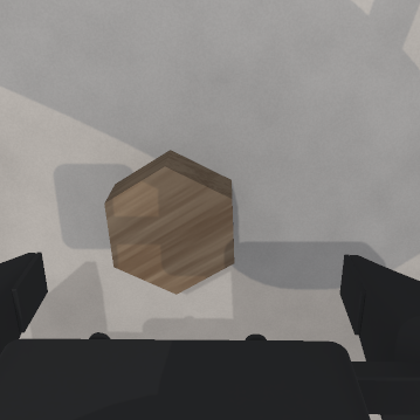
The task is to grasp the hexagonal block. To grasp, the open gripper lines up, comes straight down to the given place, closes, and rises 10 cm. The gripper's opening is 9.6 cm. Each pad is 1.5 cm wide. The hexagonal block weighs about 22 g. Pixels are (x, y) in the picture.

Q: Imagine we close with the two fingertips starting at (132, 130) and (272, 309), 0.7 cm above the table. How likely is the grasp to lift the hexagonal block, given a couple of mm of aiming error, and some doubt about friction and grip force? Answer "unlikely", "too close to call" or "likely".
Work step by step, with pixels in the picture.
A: Way in: clear.
The fingers overlap it by 1.3 cm from their tips.
Width at the pads: 4.6 cm
Once gripped, the pads press on it head-on.
Weight: about 22 g
Center of mass: (173, 222), 0.9 cm horizontally from the middle of where it's gripped
The pads can hold that.
Answer: likely
